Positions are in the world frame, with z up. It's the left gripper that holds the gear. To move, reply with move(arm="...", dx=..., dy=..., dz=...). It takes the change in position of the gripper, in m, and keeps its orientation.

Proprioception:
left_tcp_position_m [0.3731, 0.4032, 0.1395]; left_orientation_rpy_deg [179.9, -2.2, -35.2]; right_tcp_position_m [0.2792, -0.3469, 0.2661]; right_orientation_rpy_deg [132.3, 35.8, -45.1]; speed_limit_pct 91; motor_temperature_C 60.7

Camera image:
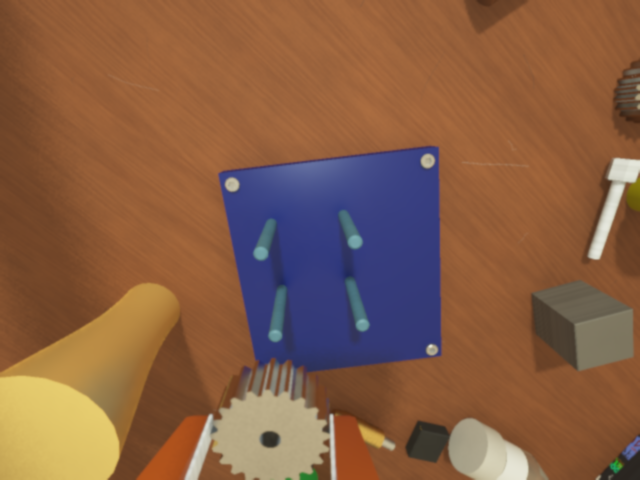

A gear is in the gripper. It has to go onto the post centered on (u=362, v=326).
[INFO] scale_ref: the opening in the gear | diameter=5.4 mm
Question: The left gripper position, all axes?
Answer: [0.3731, 0.4032, 0.1395]
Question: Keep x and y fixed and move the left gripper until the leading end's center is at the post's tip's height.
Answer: move(arm="left", dx=0.0000, dy=0.0000, dz=-0.0368)
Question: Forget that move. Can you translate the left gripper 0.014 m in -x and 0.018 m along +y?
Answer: move(arm="left", dx=-0.0140, dy=0.0180, dz=0.0000)
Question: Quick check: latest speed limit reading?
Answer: 91%
